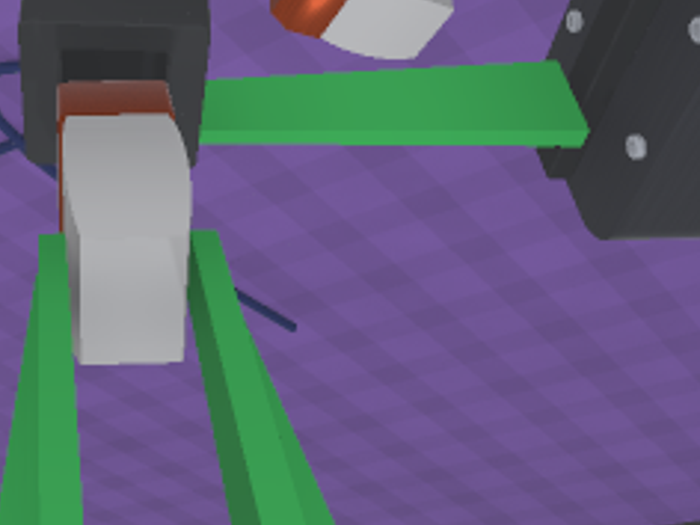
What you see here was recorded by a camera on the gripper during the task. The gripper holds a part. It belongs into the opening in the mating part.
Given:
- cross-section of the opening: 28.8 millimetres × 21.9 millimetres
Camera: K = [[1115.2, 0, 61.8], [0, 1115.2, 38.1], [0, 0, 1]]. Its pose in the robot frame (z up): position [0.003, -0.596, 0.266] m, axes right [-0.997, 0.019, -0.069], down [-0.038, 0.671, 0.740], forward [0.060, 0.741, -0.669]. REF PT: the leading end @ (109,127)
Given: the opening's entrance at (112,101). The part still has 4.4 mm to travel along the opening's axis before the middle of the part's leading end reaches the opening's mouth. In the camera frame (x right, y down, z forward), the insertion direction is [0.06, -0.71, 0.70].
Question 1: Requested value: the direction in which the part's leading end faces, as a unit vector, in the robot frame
[0.10, 0.37, -0.92]

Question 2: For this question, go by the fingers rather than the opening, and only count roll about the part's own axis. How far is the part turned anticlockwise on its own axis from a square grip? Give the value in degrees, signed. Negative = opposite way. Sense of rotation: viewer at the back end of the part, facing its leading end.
0.0

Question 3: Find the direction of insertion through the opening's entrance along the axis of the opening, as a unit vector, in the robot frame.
[0.01, 0.04, -1.00]

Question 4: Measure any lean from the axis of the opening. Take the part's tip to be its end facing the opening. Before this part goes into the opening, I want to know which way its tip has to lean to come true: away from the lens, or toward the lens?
Toward the lens

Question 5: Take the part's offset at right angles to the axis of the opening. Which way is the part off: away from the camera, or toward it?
away

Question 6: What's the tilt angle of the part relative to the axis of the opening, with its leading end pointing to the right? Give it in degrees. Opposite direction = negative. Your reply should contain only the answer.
-5.3

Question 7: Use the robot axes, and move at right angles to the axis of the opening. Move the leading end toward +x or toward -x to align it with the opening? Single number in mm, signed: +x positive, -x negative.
0
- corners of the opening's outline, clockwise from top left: (54,47), (172,52), (164,150), (57,145)
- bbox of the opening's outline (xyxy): [54, 47, 172, 150]
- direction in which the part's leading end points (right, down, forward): [-0.03, -0.44, 0.90]
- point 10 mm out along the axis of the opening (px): (110,141)
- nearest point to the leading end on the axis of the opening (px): (111,118)
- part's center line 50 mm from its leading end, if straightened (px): (98,362)
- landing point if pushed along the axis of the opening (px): (109,109)
